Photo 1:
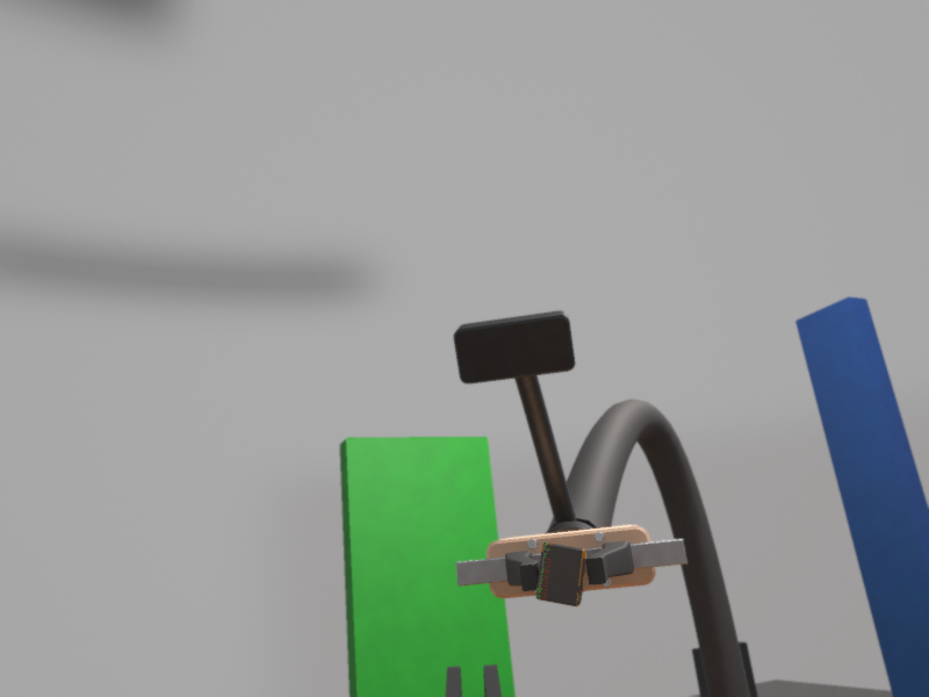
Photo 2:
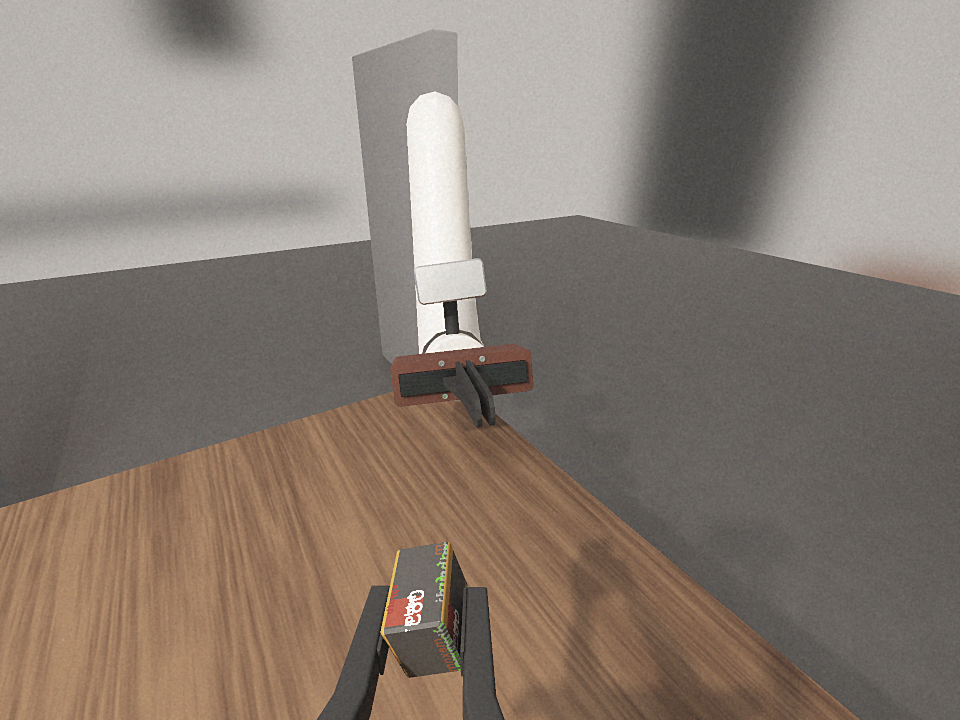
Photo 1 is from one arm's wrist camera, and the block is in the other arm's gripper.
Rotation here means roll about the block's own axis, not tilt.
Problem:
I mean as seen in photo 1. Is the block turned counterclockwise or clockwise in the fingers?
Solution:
clockwise
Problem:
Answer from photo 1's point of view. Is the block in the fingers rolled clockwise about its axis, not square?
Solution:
yes
